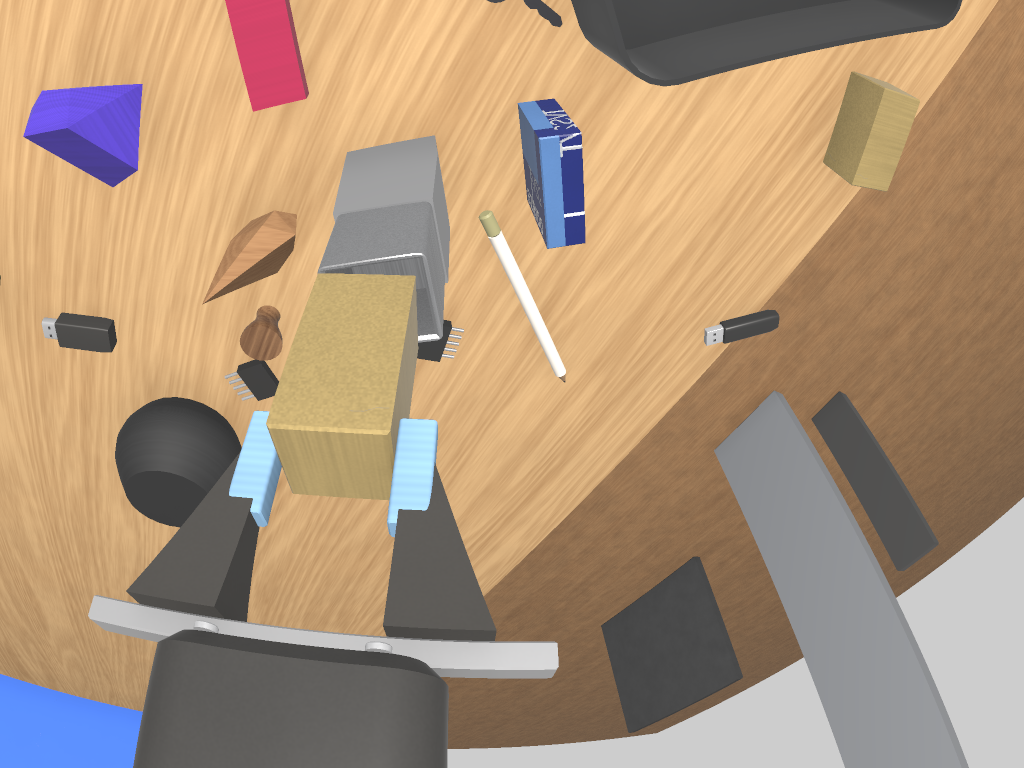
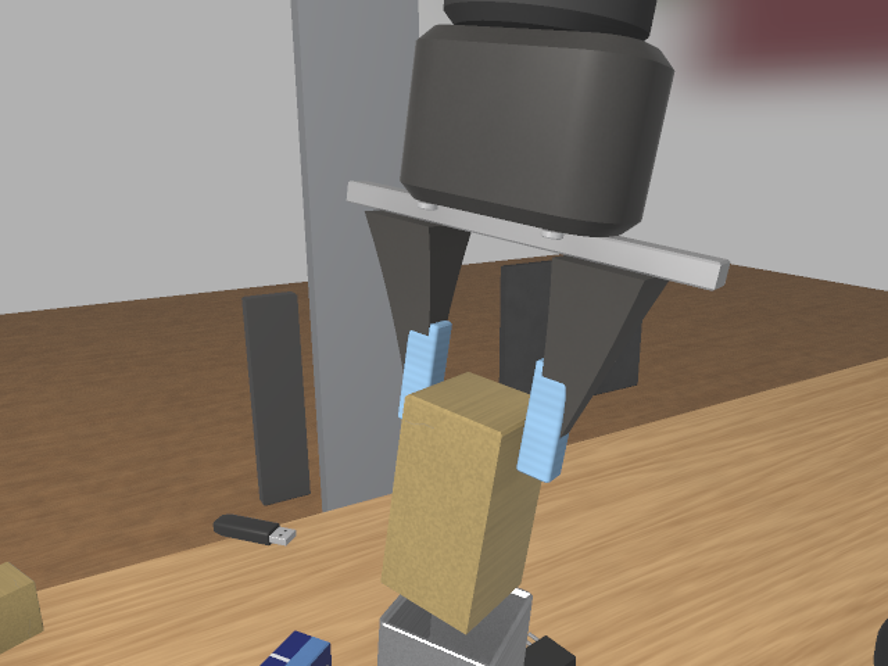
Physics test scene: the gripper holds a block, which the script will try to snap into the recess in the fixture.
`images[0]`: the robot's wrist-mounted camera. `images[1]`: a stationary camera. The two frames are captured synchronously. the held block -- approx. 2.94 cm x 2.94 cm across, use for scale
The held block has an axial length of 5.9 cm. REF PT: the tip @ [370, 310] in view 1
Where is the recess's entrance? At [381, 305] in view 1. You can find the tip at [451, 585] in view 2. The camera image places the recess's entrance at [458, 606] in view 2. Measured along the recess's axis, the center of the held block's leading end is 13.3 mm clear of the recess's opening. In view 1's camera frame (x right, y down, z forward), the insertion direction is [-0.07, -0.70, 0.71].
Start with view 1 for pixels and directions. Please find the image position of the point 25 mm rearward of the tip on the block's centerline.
[356, 368]
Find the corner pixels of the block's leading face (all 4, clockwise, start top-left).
[321, 273], [413, 276], [416, 345], [332, 342]
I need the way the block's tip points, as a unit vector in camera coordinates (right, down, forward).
[-0.02, -0.73, 0.68]
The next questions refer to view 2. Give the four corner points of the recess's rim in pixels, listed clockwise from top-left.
[435, 561], [525, 594], [486, 660], [387, 619]
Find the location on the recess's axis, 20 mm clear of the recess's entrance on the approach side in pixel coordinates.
[464, 550]
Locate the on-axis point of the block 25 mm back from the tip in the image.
[464, 509]
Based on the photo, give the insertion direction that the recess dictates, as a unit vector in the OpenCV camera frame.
[-0.07, 0.95, 0.31]
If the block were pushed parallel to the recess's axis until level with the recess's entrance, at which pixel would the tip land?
[448, 622]
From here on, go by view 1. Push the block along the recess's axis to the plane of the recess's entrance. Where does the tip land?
[375, 286]
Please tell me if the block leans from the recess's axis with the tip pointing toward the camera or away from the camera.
toward
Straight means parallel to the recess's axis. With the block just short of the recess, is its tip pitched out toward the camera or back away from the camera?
Out toward the camera
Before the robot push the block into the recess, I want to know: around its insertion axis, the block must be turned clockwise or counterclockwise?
Counterclockwise
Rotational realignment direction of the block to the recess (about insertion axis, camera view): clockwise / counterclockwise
counterclockwise
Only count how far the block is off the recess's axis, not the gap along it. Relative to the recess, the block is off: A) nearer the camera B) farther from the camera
A
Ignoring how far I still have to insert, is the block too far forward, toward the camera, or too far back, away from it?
It's too far forward.
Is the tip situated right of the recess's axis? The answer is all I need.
no
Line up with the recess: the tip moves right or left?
right
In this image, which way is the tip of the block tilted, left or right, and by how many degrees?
Right, 2 degrees
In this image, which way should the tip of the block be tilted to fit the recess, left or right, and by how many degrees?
Left, 2 degrees
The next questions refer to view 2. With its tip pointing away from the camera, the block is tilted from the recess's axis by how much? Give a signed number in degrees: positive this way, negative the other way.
-1
